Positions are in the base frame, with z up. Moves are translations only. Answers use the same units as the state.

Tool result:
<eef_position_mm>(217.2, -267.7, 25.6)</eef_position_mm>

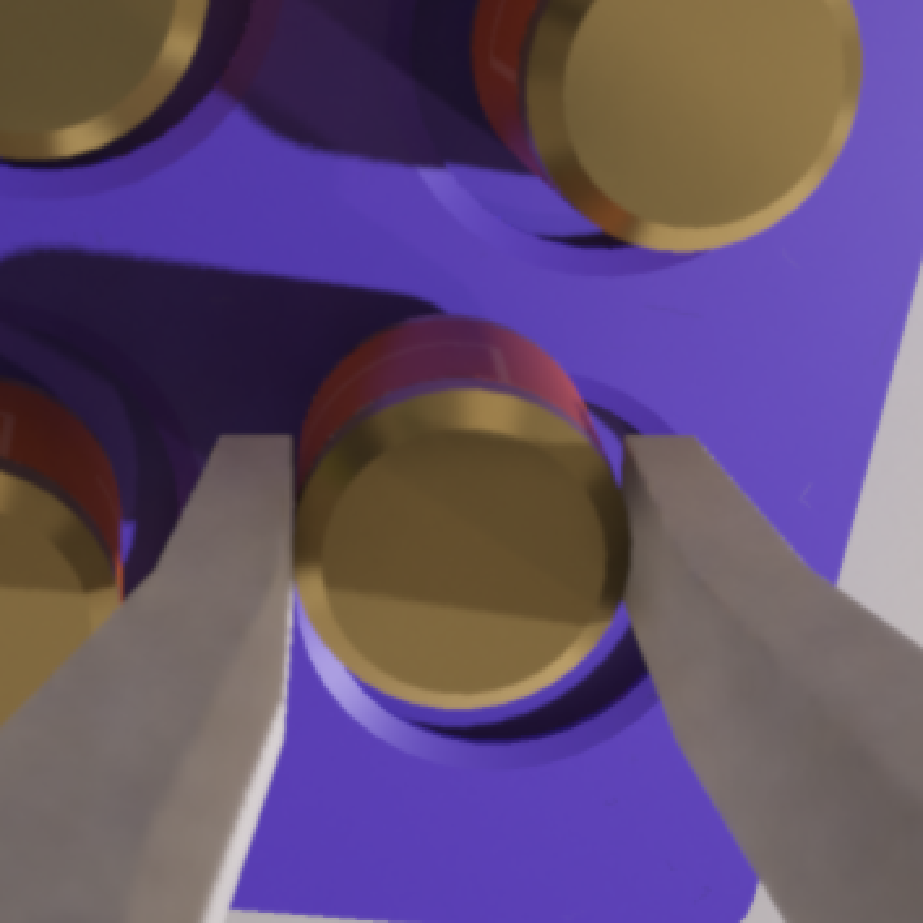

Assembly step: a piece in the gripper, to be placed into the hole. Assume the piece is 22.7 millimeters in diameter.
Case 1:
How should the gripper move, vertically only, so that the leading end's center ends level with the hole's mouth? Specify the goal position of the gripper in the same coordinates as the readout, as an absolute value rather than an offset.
(217.2, -267.7, 22.6)
